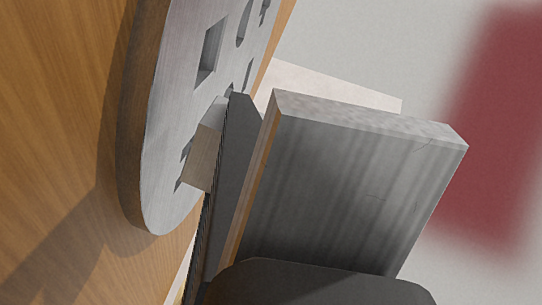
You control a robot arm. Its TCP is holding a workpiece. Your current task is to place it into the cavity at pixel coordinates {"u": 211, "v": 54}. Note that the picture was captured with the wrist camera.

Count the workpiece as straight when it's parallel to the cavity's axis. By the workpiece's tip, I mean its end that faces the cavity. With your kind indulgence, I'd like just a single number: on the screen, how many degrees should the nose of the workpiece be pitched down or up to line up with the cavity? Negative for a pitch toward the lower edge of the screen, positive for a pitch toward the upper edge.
-3°
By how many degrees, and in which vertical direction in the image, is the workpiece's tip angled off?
3° up
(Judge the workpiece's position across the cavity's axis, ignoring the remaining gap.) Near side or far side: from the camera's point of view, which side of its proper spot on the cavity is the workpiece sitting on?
Near side
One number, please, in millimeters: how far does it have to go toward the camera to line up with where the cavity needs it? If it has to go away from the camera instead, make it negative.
-25.5 mm
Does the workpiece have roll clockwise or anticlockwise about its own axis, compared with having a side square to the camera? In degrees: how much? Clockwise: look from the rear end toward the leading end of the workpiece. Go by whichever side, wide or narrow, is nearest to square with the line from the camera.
Anticlockwise, 33 degrees
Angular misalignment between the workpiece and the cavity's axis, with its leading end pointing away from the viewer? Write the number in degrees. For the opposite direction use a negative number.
-6
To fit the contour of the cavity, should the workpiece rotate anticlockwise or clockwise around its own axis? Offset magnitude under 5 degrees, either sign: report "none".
none
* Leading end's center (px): [198, 135]
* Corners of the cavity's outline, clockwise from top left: [206, 32], [227, 16], [215, 71], [193, 94]
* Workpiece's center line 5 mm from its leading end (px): [210, 140]
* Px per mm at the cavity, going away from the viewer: 0.6
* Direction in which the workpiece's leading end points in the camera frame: [-0.92, -0.38, 0.06]
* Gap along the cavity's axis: 12.4 mm
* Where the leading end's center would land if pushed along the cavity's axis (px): [169, 124]
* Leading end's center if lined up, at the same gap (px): [236, 62]
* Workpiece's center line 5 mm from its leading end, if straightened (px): [210, 139]
